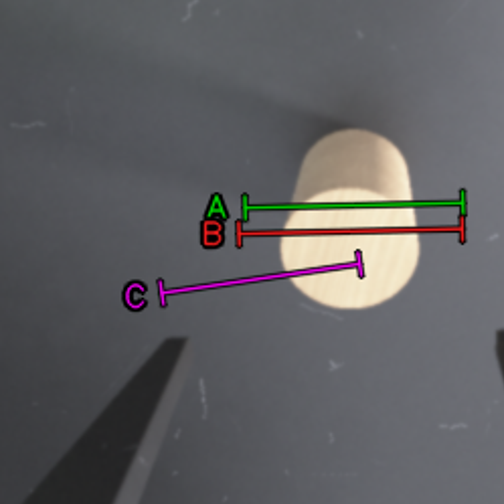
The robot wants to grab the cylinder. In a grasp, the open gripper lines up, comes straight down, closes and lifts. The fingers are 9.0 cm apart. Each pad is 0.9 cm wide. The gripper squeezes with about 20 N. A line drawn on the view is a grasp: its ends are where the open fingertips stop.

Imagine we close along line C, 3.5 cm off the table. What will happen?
A finger hits the cylinder on the way in.
